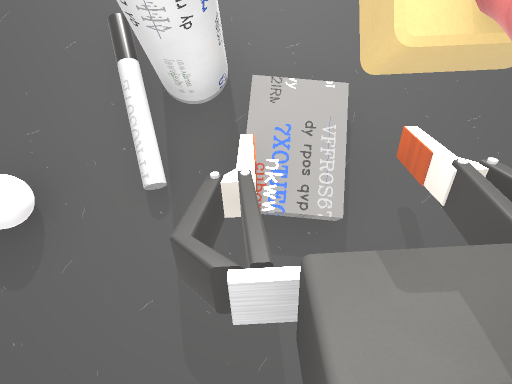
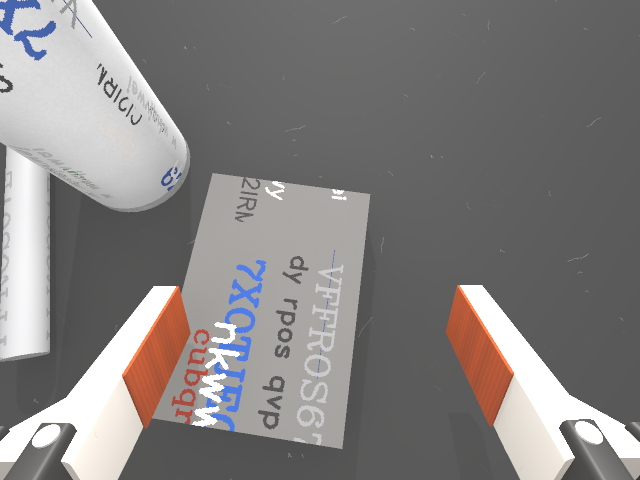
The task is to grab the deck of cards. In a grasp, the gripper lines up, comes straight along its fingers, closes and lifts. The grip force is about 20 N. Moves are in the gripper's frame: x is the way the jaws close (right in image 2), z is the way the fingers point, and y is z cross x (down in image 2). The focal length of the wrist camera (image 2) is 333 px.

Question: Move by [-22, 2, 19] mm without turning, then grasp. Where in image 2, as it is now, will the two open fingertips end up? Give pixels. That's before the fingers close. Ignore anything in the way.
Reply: [148, 283] and [380, 282]

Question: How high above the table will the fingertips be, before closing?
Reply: 15 mm

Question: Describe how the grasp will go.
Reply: It's held firmly, and lifts cleanly.

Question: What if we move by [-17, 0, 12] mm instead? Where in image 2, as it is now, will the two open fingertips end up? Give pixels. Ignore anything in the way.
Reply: [152, 290] and [396, 289]

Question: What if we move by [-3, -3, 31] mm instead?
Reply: [201, 257] and [419, 256]

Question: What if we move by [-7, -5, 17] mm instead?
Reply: [180, 273] and [421, 272]

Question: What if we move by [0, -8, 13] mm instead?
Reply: [193, 272] and [442, 271]

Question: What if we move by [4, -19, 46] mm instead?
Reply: [221, 211] and [431, 210]
